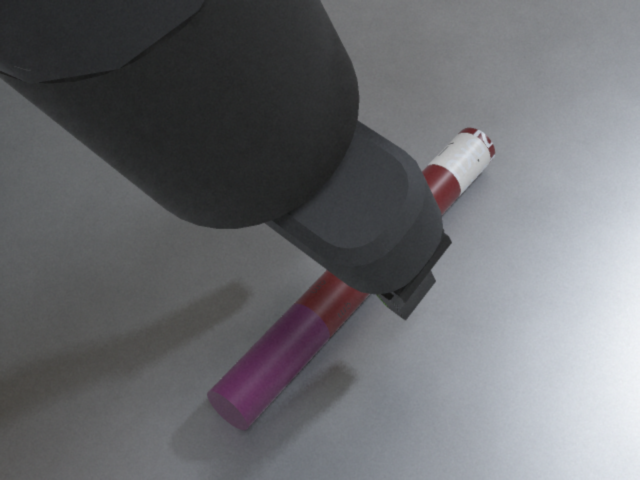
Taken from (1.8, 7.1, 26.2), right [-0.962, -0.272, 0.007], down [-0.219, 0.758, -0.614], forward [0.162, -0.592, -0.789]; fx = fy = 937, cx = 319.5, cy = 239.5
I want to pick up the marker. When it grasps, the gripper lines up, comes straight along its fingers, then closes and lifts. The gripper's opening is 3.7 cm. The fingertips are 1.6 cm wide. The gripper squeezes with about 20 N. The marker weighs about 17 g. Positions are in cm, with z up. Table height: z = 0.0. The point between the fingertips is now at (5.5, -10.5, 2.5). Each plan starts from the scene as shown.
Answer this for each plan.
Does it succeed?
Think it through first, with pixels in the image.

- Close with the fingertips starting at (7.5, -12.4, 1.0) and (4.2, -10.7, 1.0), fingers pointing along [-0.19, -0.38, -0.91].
Open fingertips: (310, 223) and (393, 283)
Their height above the table: 1.0 cm
Way in: clear.
The fingers overlap it by 1.0 cm from their tips.
Width at the pads: 1.5 cm
Once gripped, the pads press on it head-on.
Weight: about 17 g
Center of mass: (364, 264)
The pads can hold that.
Answer: Yes.

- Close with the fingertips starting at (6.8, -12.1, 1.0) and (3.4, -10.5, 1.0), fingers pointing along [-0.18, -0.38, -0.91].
Open fingertips: (328, 235) and (414, 294)
Their height above the table: 1.0 cm
Way in: clear.
The fingers overlap it by 1.0 cm from their tips.
Width at the pads: 1.5 cm
Once gripped, the pads press on it about 5° from head-on.
Weight: about 17 g
Center of mass: (364, 264)
The pads can hold that.
Answer: Yes.

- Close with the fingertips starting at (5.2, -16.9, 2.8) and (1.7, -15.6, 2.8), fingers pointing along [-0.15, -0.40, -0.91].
Open fingertips: (409, 112) and (500, 158)
Their height above the table: 2.8 cm
Way in: clear.
Between the pads: nothing. They close 1.0 cm short of it.
Answer: No.

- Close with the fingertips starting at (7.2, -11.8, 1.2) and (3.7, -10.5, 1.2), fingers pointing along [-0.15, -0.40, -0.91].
Open fingertips: (314, 237) and (405, 291)
Their height above the table: 1.2 cm
Way in: clear.
The fingers overlap it by 0.8 cm from their tips.
Width at the pads: 1.5 cm
Once gripped, the pads press on it about 5° from head-on.
Weight: about 17 g
Center of mass: (364, 264)
The pads can hold that.
Answer: Yes.

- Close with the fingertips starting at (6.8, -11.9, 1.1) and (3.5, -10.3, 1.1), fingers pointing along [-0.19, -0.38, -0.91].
Open fingertips: (326, 237) and (410, 298)
Their height above the table: 1.1 cm
Way in: clear.
The fingers overlap it by 0.9 cm from their tips.
Width at the pads: 1.5 cm
Once gripped, the pads press on it about 10° from head-on.
Weight: about 17 g
Center of mass: (364, 264)
The pads can hold that.
Answer: Yes.

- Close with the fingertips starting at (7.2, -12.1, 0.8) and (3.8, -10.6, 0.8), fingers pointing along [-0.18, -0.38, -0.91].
Open fingertips: (318, 236) and (403, 294)
Their height above the table: 0.8 cm
Way in: clear.
The fingers overlap it by 1.3 cm from their tips.
Width at the pads: 1.5 cm
Once gripped, the pads press on it head-on.
Weight: about 17 g
Center of mass: (364, 264)
The pads can hold that.
Answer: Yes.

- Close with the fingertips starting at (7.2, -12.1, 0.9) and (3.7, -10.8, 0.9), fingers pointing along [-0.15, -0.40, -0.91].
Open fingertips: (316, 236) and (406, 289)
Their height above the table: 0.9 cm
Way in: clear.
The fingers overlap it by 1.1 cm from their tips.
Width at the pads: 1.5 cm
Once gripped, the pads press on it head-on.
Weight: about 17 g
Center of mass: (364, 264)
The pads can hold that.
Answer: Yes.
